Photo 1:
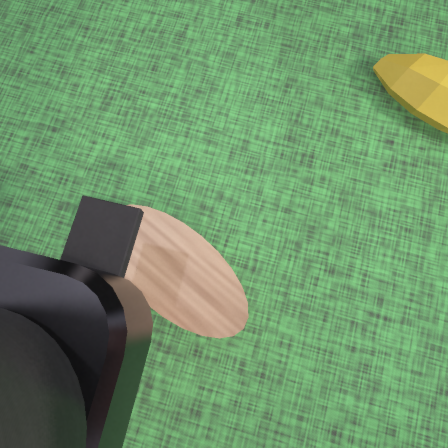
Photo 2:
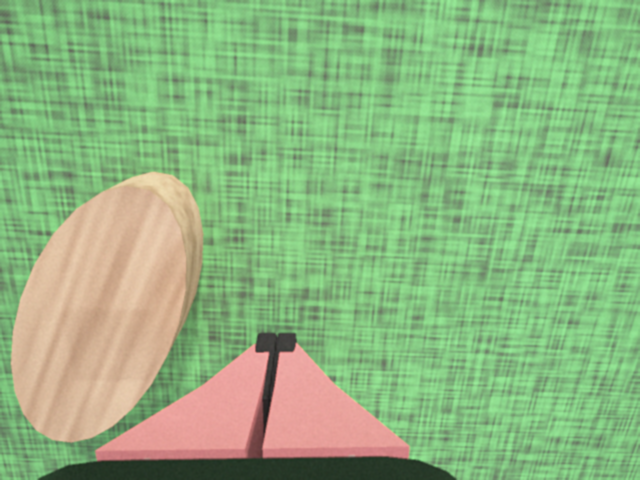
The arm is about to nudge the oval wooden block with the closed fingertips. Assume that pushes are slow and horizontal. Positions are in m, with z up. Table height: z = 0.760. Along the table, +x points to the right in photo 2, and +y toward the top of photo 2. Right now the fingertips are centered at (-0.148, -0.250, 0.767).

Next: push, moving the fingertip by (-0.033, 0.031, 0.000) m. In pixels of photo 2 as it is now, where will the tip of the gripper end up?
(160, 269)

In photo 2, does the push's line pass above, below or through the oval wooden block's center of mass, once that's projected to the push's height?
Above it

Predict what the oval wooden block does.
It slides, and turns counterclockwise by about 30° (seen from above).

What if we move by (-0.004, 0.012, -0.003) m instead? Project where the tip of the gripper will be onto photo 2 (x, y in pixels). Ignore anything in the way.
(263, 319)

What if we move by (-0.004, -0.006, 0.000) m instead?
(267, 374)

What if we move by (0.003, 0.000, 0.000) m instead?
(288, 357)
